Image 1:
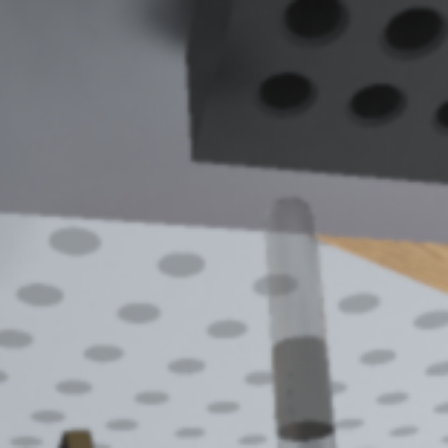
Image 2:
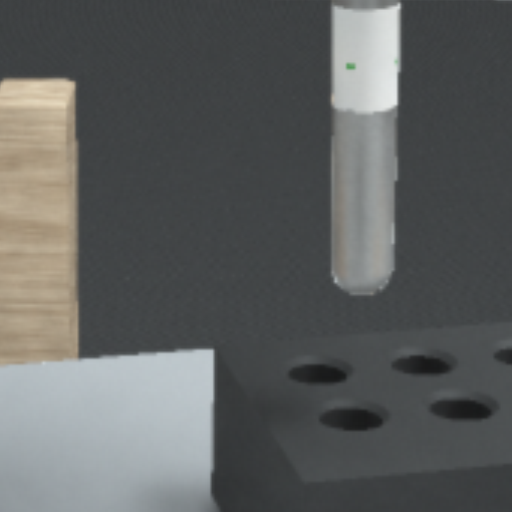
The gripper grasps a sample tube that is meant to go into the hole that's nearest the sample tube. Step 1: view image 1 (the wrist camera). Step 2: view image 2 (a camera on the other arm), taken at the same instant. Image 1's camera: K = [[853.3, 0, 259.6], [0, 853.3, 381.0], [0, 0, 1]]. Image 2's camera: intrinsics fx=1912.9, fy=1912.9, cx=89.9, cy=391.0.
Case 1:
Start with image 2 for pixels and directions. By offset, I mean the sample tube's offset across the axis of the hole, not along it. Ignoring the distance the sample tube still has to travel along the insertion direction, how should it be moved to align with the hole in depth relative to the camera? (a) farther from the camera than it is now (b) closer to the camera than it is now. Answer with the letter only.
a
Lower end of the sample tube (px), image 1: (288, 202)
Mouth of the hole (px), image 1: (285, 95)
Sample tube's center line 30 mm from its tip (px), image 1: (301, 378)
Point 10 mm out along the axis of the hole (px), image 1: (291, 146)
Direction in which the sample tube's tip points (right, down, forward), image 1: [-0.05, -0.91, 0.41]
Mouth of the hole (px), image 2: (351, 414)
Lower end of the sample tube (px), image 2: (361, 293)
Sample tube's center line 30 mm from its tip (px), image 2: (365, 66)
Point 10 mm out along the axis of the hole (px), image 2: (354, 346)
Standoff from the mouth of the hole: 18.6 mm
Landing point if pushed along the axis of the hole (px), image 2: (354, 423)
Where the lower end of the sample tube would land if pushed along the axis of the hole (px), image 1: (278, 107)
